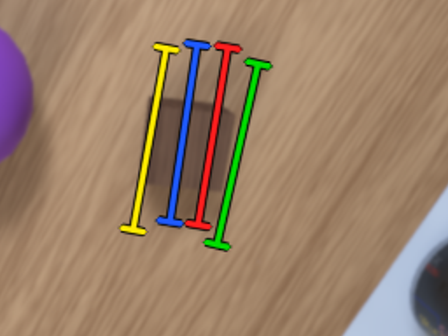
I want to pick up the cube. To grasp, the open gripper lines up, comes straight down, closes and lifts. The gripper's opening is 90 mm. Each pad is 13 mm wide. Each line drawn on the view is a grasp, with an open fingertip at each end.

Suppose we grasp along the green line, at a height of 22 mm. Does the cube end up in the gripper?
No.
